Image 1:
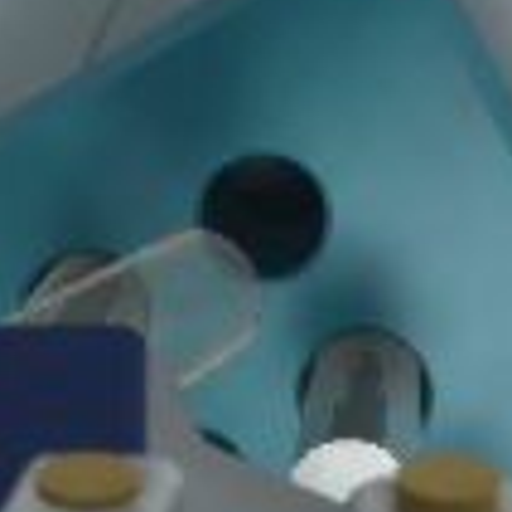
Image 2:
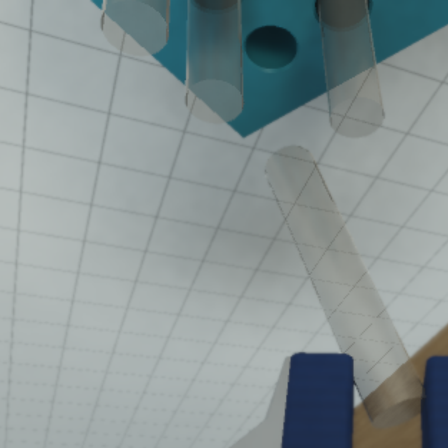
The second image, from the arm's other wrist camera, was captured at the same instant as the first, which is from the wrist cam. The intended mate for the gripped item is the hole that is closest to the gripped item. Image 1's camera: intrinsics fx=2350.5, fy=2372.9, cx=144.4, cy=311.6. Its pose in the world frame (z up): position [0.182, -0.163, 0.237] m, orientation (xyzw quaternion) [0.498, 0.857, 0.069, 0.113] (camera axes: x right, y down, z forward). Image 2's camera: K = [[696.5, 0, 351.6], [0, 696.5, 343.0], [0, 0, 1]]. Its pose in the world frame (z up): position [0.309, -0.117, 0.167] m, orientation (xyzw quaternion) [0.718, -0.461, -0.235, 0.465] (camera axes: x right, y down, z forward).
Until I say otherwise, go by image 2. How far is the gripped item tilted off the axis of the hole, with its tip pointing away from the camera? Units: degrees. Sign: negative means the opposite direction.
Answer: 1
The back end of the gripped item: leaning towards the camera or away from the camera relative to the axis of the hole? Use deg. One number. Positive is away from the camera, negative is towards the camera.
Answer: -1
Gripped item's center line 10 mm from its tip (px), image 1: (148, 326)
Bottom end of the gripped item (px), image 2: (287, 163)
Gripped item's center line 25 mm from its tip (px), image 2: (336, 270)
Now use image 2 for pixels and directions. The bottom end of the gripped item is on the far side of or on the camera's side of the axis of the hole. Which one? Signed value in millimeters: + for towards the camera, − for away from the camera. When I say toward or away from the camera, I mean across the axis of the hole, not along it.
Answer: -0.3
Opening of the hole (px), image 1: (262, 217)
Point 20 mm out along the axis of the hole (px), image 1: (241, 270)
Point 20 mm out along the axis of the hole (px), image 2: (275, 124)
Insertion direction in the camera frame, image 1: [0.12, -0.23, 0.96]
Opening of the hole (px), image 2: (271, 49)
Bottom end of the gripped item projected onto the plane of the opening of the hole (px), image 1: (240, 211)
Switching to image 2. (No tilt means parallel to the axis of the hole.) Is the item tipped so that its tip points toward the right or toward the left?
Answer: Its tip points toward the left.
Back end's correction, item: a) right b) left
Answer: b
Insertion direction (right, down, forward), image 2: [-0.09, -0.89, 0.46]
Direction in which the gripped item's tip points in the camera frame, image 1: [0.39, -0.22, 0.89]
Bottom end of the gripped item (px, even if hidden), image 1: (204, 293)
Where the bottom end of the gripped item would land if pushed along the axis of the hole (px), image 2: (280, 50)
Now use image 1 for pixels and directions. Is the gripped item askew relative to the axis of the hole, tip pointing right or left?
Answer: Right
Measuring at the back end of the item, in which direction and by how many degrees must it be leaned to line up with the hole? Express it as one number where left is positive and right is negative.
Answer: -16°
